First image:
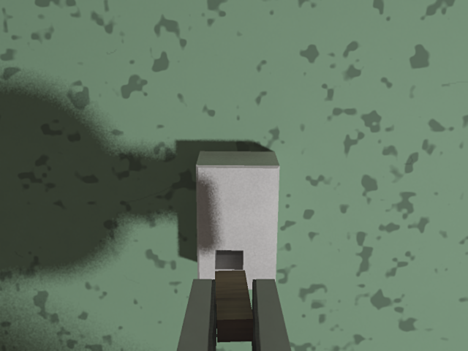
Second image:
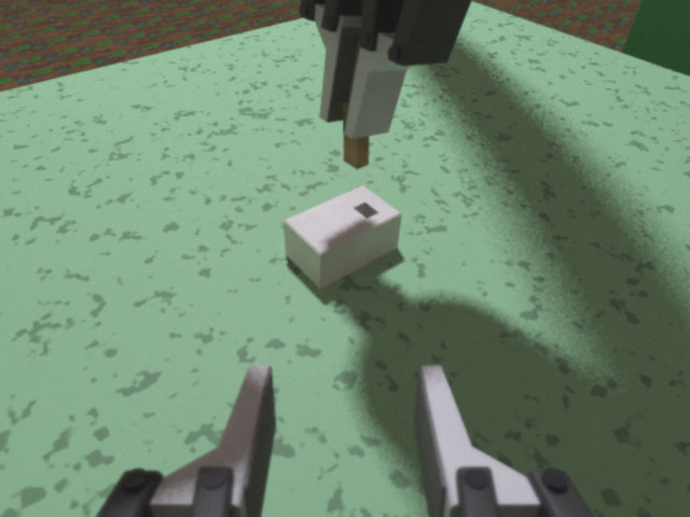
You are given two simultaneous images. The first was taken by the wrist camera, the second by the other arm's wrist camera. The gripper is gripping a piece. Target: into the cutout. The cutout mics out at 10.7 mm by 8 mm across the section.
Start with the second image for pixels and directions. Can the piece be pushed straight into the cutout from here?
Not yet. Tilt the piece's tail end 2.3 degrees right and 2.4 degrees closer to the camera, pivoting on its tip. Shift the piece 5.8 mm right and 4.5 mm farther from the camera. Then push it straight in.
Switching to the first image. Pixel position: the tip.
x=229, y=280
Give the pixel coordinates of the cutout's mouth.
x=229, y=259
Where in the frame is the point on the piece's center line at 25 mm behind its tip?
x=234, y=325
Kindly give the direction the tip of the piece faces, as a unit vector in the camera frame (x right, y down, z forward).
[-0.06, -0.27, 0.96]
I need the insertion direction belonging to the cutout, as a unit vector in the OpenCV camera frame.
[0.00, -0.27, 0.96]
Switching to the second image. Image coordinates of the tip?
x=356, y=162
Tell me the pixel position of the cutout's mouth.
x=366, y=210
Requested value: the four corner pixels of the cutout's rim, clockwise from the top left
x=352, y=207, x=365, y=201, x=379, y=212, x=366, y=218
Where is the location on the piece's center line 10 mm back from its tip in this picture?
x=356, y=142
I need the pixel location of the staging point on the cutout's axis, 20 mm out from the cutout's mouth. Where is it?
x=368, y=176
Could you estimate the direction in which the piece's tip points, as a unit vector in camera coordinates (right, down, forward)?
[0.01, 0.76, 0.66]
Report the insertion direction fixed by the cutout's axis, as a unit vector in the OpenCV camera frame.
[-0.02, 0.73, 0.69]
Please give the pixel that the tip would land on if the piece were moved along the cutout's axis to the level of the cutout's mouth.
x=353, y=215
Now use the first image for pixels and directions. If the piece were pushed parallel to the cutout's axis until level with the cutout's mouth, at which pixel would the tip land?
x=230, y=241
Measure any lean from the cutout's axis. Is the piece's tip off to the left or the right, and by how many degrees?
The left, 3.3°
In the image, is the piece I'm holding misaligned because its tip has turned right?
No
